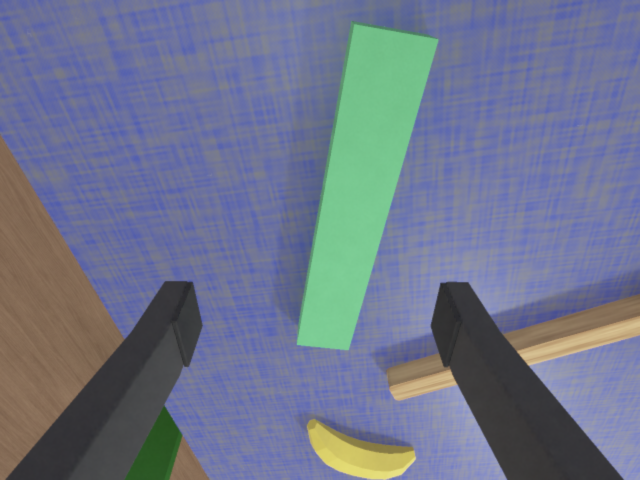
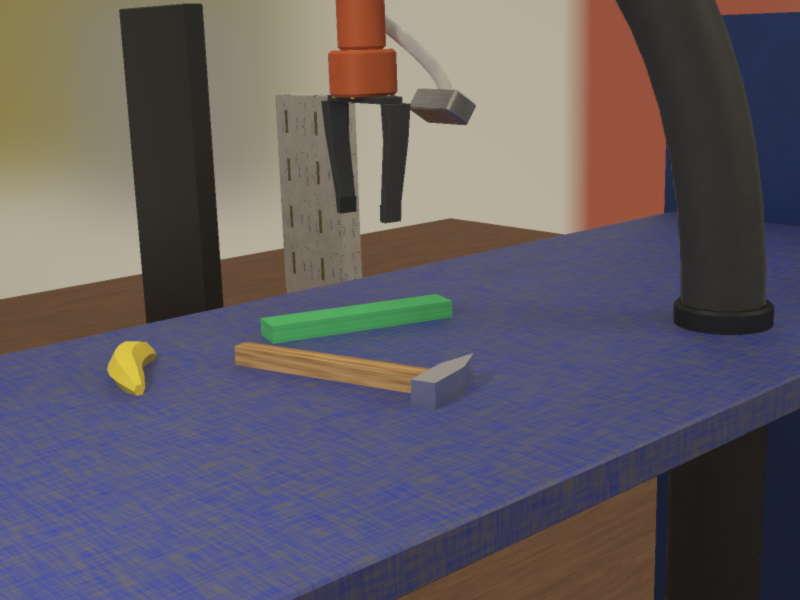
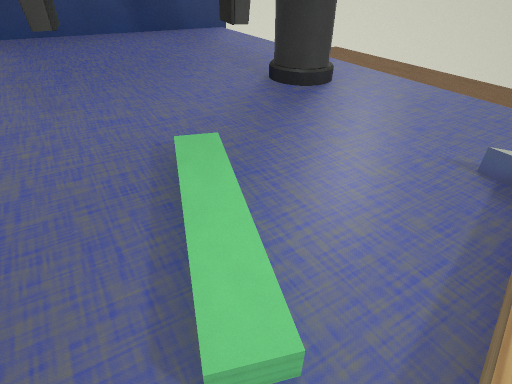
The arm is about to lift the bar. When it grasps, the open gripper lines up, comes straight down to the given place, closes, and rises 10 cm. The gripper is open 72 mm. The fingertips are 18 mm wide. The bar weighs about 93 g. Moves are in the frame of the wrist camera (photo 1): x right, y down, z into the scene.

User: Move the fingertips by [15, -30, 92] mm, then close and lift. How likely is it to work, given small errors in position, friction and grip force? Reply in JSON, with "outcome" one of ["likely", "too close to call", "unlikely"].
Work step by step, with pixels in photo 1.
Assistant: Open fingertips: [280, 220] and [413, 220]
Their height above the table: 8 mm
Way in: clear.
The fingers overlap it by 8 mm from their tips.
Width at the pads: 36 mm
Once gripped, the pads press on it about 5° from head-on.
Weight: about 93 g
Center of mass: [349, 220], 1 mm horizontally from the middle of where it's gripped
The pads can hold that.
Answer: {"outcome": "likely"}

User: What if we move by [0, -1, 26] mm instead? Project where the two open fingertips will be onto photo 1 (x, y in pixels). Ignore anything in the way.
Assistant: [220, 288] and [414, 289]

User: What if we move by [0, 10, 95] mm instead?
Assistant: [252, 293] and [383, 293]

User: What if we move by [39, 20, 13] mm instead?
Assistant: [324, 357] and [536, 358]

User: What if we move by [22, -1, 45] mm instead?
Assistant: [283, 283] and [454, 284]
